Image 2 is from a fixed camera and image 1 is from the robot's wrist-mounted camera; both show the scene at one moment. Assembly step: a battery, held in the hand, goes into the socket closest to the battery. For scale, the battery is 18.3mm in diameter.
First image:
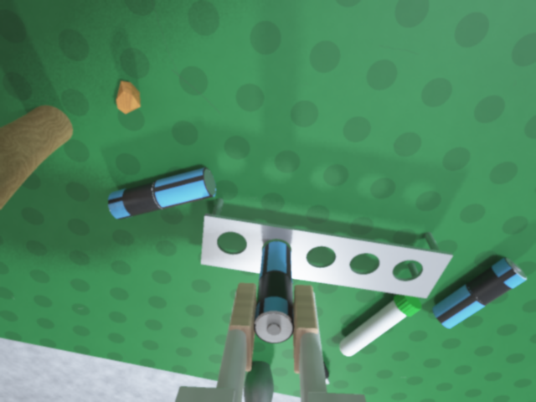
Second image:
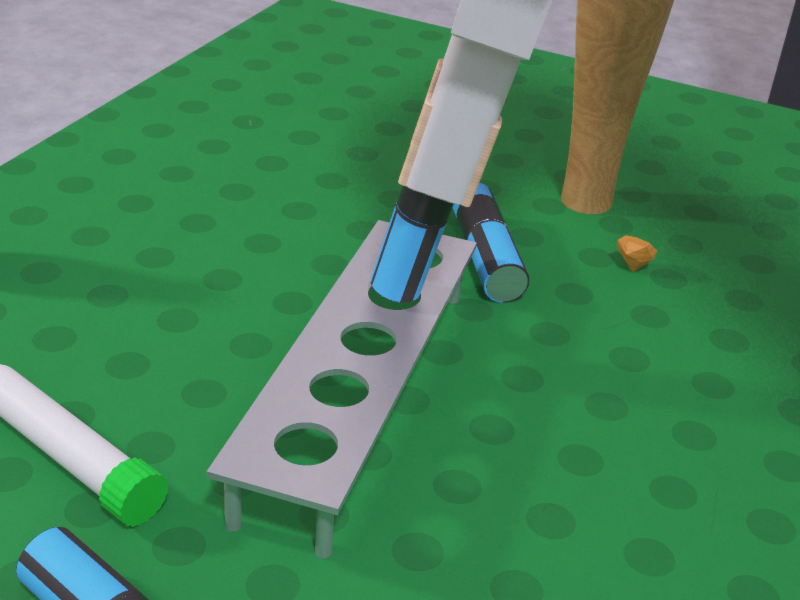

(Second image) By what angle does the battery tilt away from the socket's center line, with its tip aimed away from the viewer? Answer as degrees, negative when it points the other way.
+2

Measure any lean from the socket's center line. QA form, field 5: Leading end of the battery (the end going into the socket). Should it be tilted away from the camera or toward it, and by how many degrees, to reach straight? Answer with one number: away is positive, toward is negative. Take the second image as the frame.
-2°

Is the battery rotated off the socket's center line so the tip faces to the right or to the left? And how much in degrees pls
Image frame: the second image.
Left, 12°

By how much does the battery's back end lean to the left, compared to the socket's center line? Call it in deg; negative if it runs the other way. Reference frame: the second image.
-12

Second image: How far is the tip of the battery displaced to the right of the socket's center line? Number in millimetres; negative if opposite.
-0.1

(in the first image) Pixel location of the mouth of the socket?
(276, 250)

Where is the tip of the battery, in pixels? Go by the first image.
(276, 254)

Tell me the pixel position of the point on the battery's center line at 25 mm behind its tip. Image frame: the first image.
(275, 277)

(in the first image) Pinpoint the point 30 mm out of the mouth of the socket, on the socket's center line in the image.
(275, 286)

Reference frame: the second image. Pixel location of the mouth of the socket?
(394, 294)

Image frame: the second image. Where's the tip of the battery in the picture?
(395, 286)

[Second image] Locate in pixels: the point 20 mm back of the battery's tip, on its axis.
(411, 241)

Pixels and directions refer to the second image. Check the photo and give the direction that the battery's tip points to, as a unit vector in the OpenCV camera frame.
[-0.28, 0.77, 0.58]

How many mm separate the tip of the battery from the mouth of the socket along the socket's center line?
3.3 mm

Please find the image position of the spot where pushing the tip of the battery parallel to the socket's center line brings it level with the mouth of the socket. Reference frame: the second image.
(394, 294)

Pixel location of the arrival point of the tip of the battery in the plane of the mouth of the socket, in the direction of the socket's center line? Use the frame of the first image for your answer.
(276, 250)

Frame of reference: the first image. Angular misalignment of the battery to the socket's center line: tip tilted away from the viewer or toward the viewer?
Away

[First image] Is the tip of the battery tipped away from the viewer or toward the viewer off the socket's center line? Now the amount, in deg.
Away, 12°
